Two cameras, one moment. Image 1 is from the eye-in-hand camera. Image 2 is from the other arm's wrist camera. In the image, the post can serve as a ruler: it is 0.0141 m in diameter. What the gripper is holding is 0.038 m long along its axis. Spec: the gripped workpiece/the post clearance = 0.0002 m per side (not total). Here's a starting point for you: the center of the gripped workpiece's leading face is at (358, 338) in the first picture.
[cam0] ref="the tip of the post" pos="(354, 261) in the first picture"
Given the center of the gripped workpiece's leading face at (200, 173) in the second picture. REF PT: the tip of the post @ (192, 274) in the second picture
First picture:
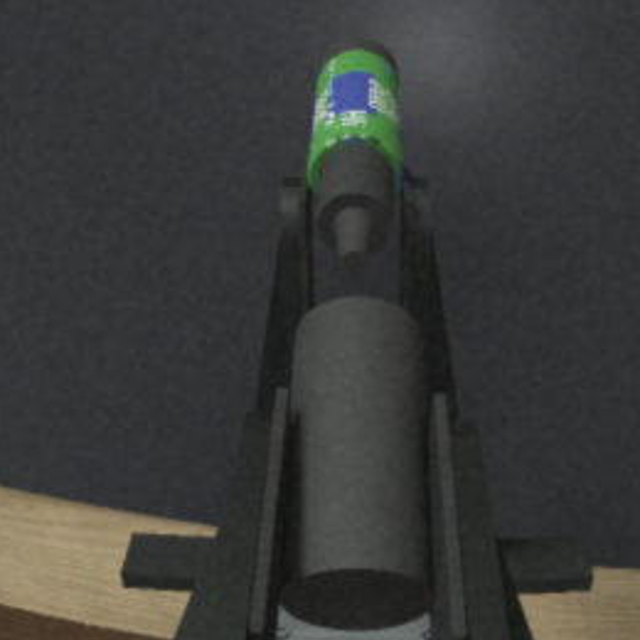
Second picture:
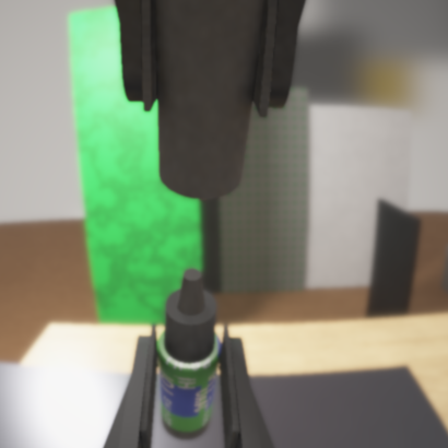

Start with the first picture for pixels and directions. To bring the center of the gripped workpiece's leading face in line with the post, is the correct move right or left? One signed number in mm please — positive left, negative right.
1
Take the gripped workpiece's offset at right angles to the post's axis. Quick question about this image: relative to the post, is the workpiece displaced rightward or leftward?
It's displaced rightward.
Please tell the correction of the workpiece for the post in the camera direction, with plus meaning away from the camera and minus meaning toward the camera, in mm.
+4 mm
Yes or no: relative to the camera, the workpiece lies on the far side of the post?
No
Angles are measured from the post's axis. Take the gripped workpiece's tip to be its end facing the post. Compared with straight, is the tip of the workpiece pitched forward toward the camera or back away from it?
The tip is pitched forward toward the camera.
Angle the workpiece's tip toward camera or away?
away
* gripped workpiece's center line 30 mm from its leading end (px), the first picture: (357, 538)
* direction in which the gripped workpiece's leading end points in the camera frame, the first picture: [0.01, -0.66, 0.75]
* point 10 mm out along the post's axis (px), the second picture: (193, 239)
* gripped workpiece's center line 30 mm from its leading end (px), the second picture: (208, 26)
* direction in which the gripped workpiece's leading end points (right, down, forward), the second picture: [-0.03, 0.66, 0.75]
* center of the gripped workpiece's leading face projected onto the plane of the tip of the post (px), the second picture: (195, 261)
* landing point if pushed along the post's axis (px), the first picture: (359, 239)
